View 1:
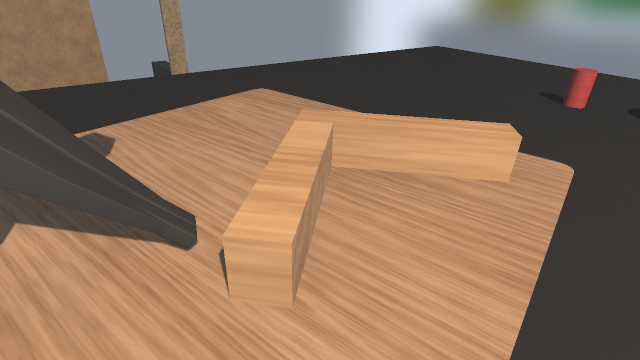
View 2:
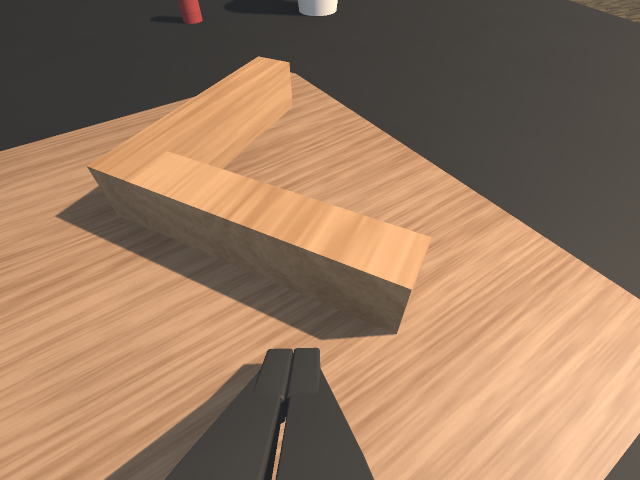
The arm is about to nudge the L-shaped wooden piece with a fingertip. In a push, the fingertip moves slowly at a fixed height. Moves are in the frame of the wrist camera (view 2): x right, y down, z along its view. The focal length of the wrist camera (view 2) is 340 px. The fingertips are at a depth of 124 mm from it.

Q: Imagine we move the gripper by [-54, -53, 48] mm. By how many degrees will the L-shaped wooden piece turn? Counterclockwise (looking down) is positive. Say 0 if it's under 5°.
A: 0

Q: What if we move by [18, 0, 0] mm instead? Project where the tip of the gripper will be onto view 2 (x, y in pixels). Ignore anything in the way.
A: [343, 358]

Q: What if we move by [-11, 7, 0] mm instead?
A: [264, 377]
